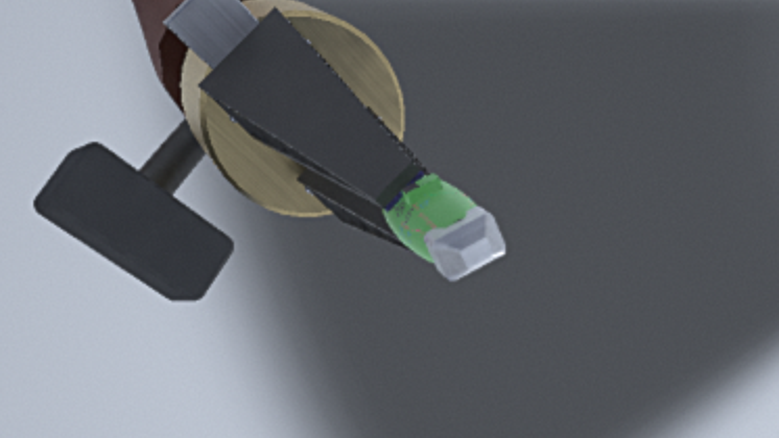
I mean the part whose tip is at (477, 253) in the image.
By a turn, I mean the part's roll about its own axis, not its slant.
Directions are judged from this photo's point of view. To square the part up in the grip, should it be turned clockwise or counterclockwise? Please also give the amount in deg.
Counterclockwise, 18°
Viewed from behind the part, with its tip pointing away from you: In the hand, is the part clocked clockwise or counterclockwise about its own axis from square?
Counterclockwise
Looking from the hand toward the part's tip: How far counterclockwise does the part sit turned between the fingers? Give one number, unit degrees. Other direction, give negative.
18
